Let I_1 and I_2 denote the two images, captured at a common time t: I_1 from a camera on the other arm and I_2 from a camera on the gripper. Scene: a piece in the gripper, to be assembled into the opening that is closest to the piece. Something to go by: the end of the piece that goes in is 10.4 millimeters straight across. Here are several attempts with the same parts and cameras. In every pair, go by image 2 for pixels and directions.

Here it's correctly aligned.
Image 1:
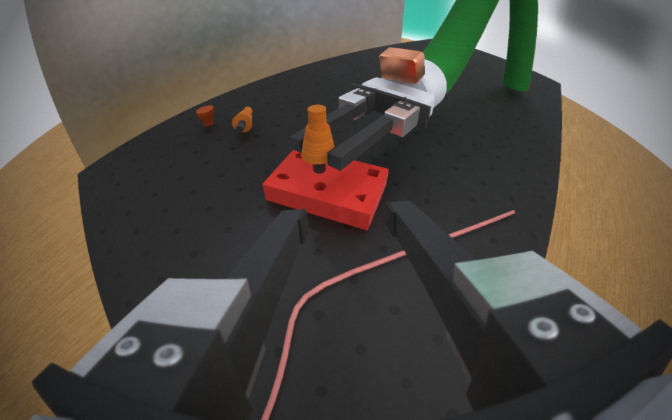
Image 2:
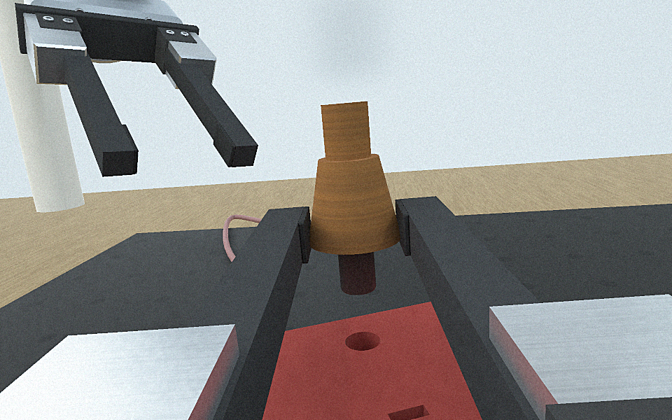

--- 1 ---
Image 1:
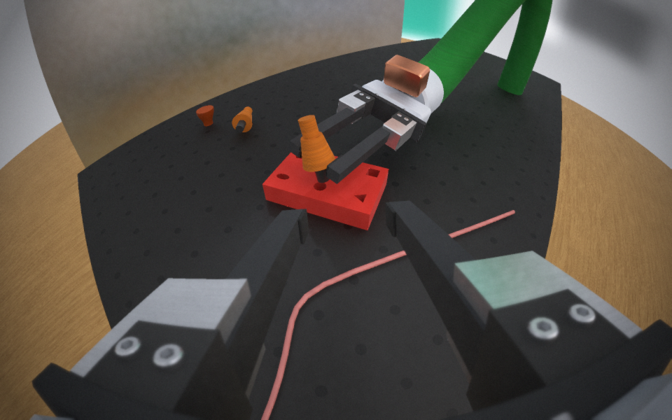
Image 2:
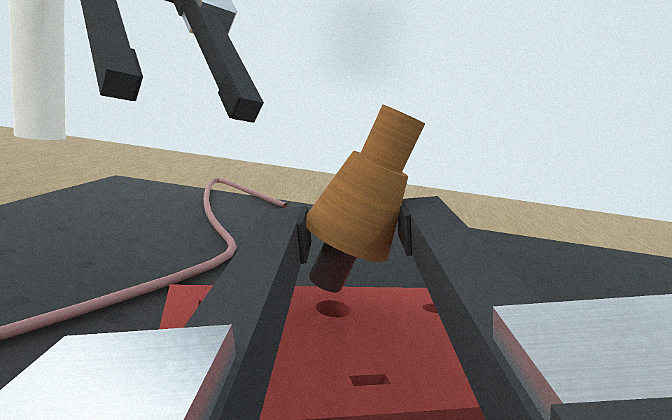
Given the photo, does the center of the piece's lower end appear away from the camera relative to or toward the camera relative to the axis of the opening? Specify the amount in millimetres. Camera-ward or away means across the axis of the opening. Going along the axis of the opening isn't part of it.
toward, 1.1 mm

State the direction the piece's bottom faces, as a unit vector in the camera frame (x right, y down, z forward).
[-0.40, 0.89, 0.22]

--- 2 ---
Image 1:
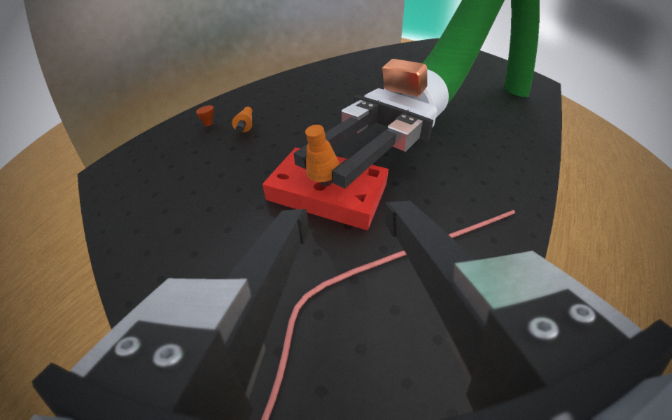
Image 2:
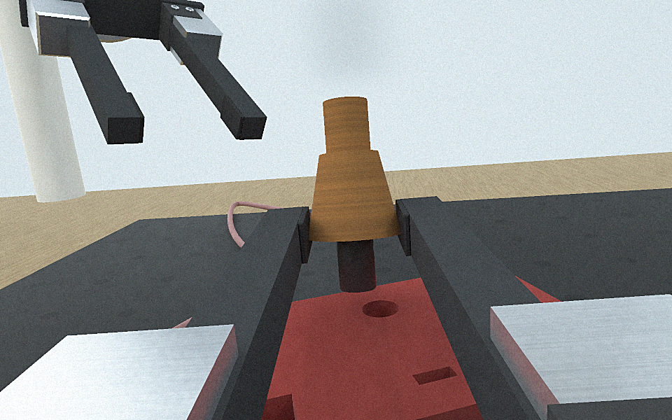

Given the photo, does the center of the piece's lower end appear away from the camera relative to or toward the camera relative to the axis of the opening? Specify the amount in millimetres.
toward, 1.1 mm

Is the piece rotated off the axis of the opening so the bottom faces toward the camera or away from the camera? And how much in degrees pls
toward, 11.4°

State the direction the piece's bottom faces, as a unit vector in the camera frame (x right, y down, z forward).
[0.07, 1.00, 0.04]

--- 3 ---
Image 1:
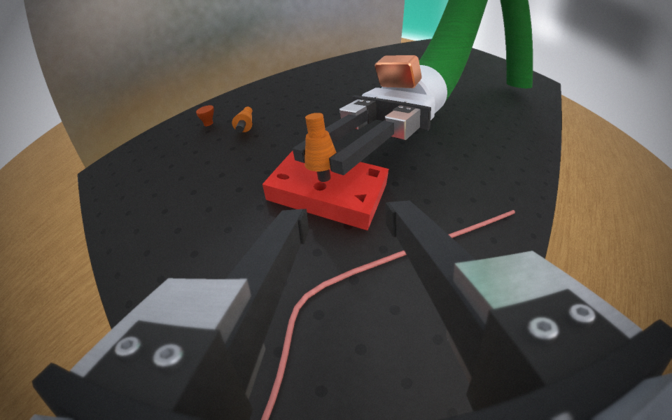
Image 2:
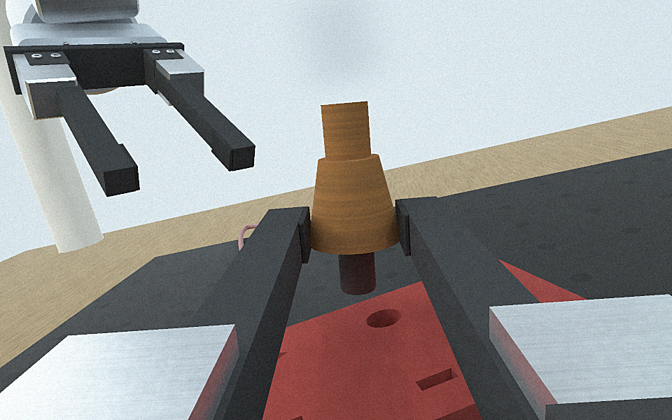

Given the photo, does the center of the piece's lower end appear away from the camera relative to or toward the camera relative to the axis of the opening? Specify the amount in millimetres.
away, 0.4 mm

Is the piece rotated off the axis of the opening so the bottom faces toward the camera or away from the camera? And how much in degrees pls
away, 0.8°

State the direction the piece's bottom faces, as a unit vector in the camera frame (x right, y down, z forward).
[0.08, 0.97, 0.24]

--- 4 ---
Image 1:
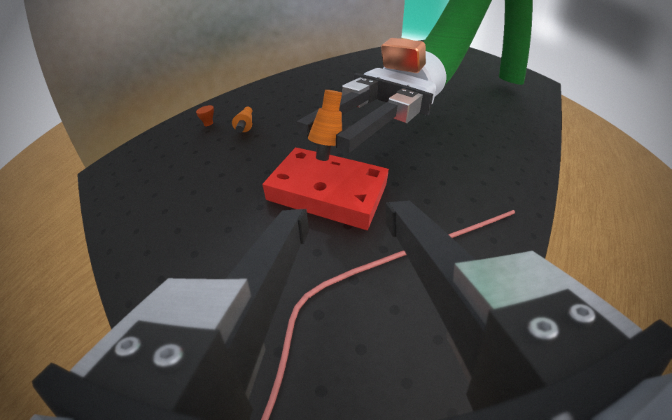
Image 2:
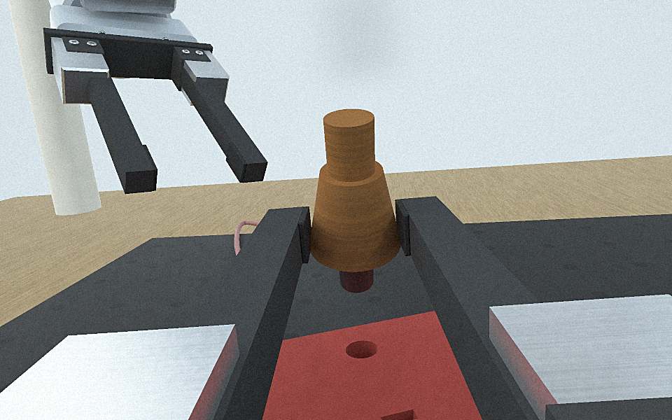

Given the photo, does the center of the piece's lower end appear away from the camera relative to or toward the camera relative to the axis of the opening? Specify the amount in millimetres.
toward, 4.1 mm

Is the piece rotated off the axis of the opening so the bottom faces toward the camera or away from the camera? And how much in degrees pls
away, 18.5°

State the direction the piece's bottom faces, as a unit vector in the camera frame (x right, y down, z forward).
[0.06, 0.84, 0.53]
